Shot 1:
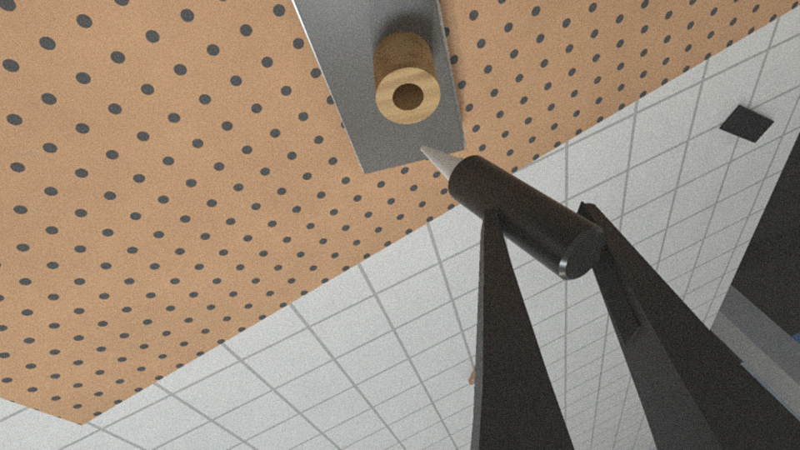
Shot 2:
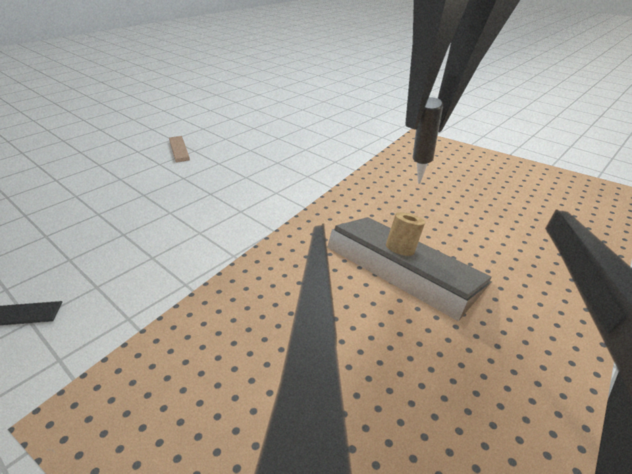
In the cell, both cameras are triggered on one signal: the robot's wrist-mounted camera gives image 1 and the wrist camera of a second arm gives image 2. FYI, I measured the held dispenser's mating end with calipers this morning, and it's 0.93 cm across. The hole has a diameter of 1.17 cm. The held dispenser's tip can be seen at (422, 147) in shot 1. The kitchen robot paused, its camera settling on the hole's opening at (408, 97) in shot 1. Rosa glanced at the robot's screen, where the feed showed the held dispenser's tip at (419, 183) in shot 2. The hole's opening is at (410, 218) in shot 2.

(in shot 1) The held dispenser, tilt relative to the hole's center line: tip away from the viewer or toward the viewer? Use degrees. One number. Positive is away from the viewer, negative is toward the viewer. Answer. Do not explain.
8
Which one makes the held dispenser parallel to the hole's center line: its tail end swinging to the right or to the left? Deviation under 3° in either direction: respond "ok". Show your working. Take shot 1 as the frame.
Tip at (422, 147)
50 mm back along its center line: (529, 218)
If it were straight, that would be at (442, 267)
The difference has a component of 93.5 px to the right
At about 3.85 px/mm, that's 93.5 / 3.85 = 24.3 mm
Its tail end leans asin(24.3 / 50) = 29° that way, so its tip points to the left
Answer: left
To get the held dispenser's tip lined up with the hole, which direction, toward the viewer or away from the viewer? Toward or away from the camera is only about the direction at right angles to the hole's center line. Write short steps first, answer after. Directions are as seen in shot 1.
Shot 1: tip at (422, 147), hole at (408, 97)
Shot 2: tip at (419, 183), hole at (410, 218)
Let g be the gap along the axis, d the offset away from shot 1's camera, and s the offset to the right in shot 1
s ≈ 2.2 mm
In shot 1 it looks 16.9 mm out along the axis: 0.55 g + 0.84 d - 0.01 s = 16.9
In shot 2 it looks 27.4 mm out along the axis: 0.95 g + 0.14 d - 0.26 s = 27.4
Solving: g = 29.3 mm, d = 1.0 mm
Answer: toward
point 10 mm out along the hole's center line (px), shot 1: (410, 112)
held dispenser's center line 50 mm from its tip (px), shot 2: (427, 127)
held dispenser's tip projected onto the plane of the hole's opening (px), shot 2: (407, 218)
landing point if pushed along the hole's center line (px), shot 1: (414, 98)
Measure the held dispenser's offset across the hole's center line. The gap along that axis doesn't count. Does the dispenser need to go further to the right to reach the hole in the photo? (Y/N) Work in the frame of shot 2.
Y
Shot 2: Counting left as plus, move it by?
-1.9 mm
